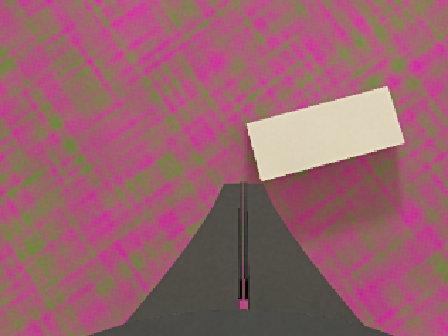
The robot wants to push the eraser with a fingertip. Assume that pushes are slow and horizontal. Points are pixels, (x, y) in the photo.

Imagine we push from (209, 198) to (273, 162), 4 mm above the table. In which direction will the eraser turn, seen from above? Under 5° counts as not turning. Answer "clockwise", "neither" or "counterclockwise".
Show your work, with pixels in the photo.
In the photo, it goes mostly right.
The center of mass is at (323, 133).
The push's line passes through the center of mass.
Pushing right, through the center of mass, slides it with almost no turn.
Answer: neither
